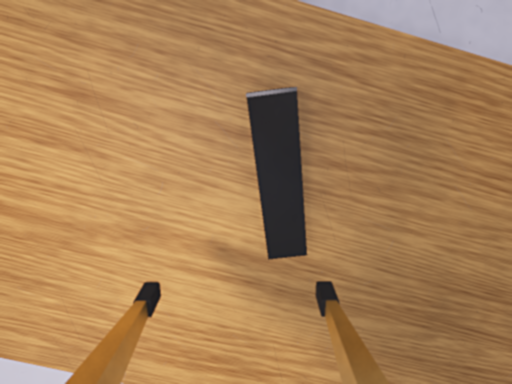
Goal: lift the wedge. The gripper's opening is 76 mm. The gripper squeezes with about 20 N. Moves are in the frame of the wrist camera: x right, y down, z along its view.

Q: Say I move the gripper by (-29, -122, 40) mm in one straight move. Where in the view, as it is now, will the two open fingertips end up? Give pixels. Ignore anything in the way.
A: (131, 70) and (256, 70)

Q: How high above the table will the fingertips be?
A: 7 mm

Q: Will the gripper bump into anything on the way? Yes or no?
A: Yes

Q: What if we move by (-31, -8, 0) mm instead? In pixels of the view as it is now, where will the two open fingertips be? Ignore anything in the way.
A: (98, 273) and (253, 272)

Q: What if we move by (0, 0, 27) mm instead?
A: (174, 275) and (307, 275)

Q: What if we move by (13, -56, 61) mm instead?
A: (205, 180) and (319, 179)

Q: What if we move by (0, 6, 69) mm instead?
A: (188, 270) and (298, 269)

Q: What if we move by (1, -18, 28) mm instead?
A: (176, 244) and (309, 244)

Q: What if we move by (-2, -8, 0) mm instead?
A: (156, 273) and (310, 272)
